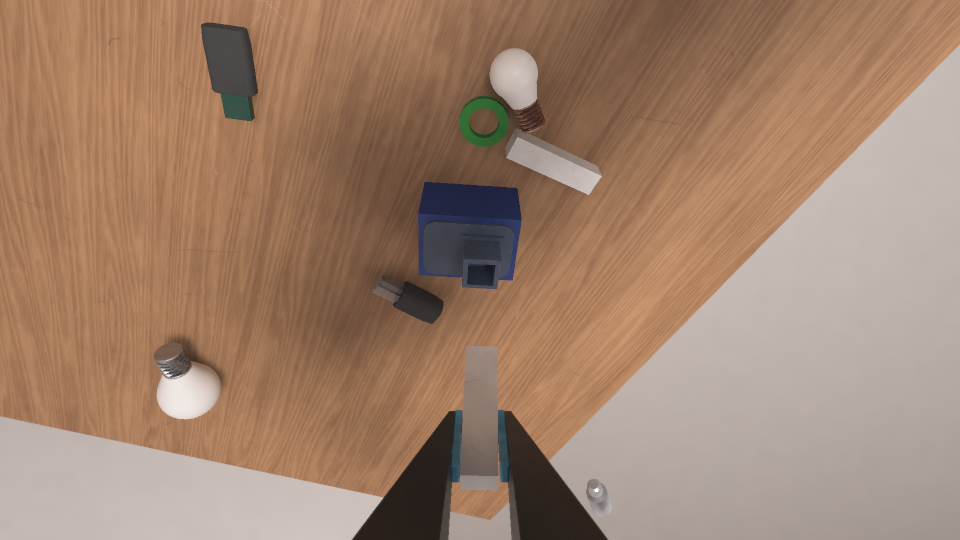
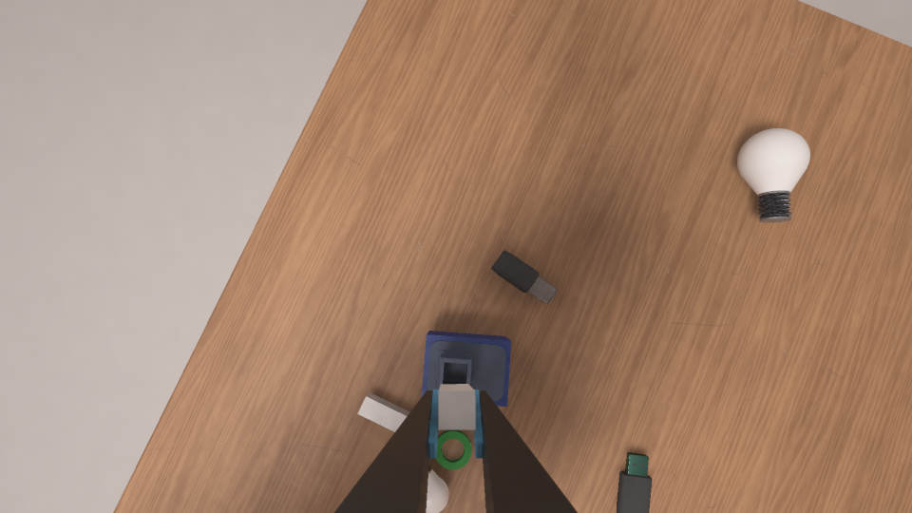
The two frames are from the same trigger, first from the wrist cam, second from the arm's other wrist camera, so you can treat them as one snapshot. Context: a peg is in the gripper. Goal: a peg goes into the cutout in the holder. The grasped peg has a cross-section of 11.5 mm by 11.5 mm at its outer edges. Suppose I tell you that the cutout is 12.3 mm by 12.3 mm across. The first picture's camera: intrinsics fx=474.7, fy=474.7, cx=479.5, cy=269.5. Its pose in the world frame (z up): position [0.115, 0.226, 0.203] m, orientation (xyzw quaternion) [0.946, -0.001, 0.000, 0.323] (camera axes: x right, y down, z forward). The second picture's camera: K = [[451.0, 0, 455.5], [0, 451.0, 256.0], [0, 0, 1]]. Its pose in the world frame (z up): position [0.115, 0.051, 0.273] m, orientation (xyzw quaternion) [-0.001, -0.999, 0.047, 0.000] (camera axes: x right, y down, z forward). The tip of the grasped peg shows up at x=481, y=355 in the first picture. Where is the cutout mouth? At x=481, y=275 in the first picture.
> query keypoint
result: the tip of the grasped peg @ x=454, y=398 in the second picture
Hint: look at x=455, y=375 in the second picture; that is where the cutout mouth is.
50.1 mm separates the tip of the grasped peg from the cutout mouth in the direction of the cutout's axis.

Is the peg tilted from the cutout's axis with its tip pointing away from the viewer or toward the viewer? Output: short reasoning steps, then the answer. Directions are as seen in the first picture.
Tip at x=481, y=355
30 mm back along its center line: x=480, y=431
If it were straight, that would be at x=481, y=424
The difference has a component of 7.3 px away from the viewer
At about 1.79 px/mm, that's 7.3 / 1.79 = 4.1 mm
Its back end leans asin(4.1 / 30) = 8° that way, so its tip points toward the viewer
=> Toward
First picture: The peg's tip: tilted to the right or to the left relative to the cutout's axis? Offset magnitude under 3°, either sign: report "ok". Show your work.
Tip at x=481, y=355
30 mm back along its center line: x=480, y=431
If it were straight, that would be at x=481, y=424
The difference has a component of 1.8 px to the left
At about 3.05 px/mm, that's 1.8 / 3.05 = 0.6 mm
Its back end leans asin(0.6 / 30) = 1° that way, so its tip points to the right
=> ok
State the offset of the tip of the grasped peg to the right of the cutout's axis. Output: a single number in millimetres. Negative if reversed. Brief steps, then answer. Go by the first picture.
Tip at x=481, y=355, cutout at x=481, y=275
Gap along the axis ≈ 50.1 mm
Pushed straight in, it lands at x=481, y=272
Its miss has a component of 0.3 px to the right
Scale that way ≈ 2.18 px/mm
Offset = 0.3 / 2.18 = 0.1 mm
=> +0.1
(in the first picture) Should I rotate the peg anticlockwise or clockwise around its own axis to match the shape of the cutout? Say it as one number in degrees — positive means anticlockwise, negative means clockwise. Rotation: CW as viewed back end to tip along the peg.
-4
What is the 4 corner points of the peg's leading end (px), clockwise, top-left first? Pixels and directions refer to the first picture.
x=466, y=345, x=497, y=346, x=496, y=363, x=466, y=363
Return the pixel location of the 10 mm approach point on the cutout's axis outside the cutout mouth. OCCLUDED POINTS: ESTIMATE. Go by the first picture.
x=481, y=288
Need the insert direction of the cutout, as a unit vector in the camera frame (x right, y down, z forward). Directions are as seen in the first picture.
[0.00, -0.61, 0.79]
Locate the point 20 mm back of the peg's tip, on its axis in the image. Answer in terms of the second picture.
x=455, y=402
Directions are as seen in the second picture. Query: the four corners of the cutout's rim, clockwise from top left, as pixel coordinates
x=444, y=362, x=467, y=363, x=466, y=387, x=442, y=386
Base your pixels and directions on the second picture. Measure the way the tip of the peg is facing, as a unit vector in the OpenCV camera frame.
[-0.02, 0.23, 0.97]
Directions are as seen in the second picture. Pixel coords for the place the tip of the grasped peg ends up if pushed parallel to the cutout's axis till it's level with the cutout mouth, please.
x=454, y=377
